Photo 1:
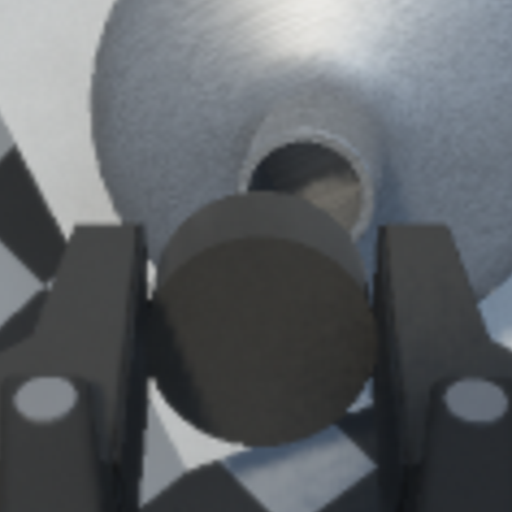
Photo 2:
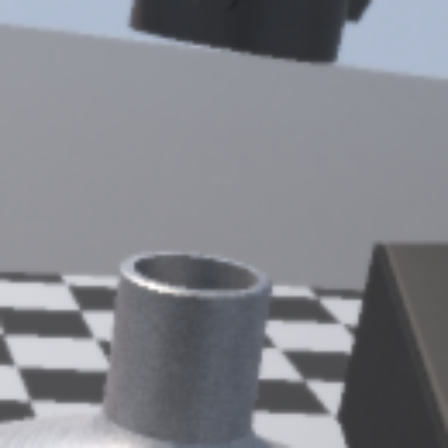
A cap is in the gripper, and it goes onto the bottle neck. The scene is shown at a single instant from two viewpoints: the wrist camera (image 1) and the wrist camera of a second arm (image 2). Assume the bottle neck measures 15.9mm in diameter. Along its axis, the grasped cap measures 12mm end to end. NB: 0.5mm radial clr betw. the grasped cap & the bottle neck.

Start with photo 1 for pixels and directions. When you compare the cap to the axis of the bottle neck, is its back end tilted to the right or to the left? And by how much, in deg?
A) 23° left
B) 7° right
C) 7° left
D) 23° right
B

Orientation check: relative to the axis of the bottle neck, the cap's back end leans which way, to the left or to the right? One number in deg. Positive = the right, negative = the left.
7

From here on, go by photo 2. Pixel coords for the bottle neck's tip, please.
(195, 272)

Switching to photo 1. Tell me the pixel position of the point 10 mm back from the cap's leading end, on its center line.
(260, 333)

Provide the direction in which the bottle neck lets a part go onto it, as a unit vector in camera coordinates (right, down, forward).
[0.15, -0.36, 0.92]

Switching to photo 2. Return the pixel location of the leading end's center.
(230, 45)

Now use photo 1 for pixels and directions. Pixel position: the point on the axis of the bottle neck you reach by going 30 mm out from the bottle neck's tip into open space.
(272, 298)

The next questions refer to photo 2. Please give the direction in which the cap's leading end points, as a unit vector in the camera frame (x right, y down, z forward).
[-0.16, 0.96, 0.22]

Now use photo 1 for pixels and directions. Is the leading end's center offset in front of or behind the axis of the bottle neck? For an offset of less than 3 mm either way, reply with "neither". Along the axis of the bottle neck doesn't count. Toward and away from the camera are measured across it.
neither

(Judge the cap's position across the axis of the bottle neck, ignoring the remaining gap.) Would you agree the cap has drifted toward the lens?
No

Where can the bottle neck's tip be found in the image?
(304, 197)

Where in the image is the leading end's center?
(260, 291)

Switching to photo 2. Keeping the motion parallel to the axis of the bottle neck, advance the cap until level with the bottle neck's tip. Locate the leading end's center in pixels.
(199, 279)

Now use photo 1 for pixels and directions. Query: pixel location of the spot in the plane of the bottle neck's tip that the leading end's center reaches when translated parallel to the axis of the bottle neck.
(288, 209)

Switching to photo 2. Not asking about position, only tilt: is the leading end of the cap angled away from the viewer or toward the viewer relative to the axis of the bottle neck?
Toward

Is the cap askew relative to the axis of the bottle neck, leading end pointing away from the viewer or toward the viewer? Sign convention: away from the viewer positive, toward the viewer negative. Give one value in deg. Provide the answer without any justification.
-6

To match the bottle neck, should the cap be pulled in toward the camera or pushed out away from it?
Pushed out

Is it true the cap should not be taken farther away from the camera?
No
